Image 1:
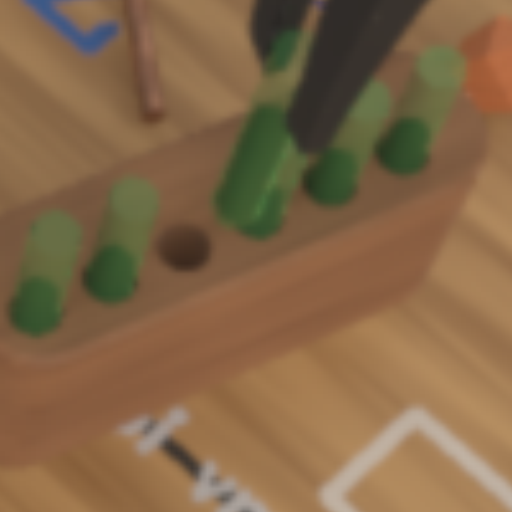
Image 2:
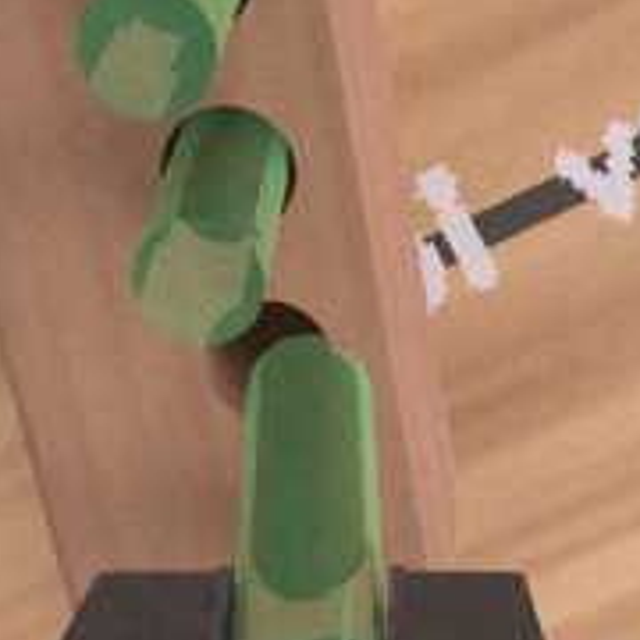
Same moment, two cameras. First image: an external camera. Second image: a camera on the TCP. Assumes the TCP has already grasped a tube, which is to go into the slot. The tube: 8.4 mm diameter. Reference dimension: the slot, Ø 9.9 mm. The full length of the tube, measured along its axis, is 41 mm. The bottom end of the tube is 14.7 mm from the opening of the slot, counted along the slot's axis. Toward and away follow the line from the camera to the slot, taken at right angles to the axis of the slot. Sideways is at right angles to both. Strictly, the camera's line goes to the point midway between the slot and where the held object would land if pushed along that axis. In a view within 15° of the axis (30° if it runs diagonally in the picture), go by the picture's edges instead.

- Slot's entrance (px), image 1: (183,247)
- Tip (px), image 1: (234,208)
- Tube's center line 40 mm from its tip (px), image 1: (299,57)
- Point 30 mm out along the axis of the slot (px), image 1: (222,136)
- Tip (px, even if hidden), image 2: (309,386)
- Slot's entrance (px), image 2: (267,361)
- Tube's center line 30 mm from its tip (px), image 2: (309,596)
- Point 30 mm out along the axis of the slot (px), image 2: (235,544)
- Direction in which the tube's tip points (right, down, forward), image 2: [-0.05, -0.51, 0.86]
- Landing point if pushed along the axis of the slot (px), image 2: (319,308)
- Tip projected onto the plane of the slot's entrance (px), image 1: (214,260)
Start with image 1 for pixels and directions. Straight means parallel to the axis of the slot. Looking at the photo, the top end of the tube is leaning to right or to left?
right
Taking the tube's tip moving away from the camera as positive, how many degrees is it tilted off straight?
2°
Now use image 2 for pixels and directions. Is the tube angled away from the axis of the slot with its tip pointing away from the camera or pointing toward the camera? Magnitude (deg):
Away, 1°
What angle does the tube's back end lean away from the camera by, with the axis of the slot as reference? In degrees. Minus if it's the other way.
-1
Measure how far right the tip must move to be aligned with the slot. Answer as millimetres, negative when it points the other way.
-3.3
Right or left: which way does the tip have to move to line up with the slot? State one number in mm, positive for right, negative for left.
-3.3
